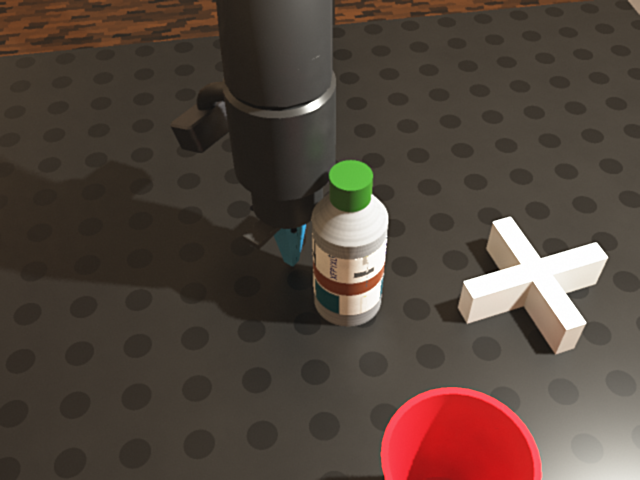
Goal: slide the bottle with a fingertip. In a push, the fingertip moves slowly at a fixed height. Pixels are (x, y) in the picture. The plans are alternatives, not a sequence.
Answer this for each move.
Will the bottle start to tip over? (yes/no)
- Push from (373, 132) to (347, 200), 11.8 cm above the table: yes
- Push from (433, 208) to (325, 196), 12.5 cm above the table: yes
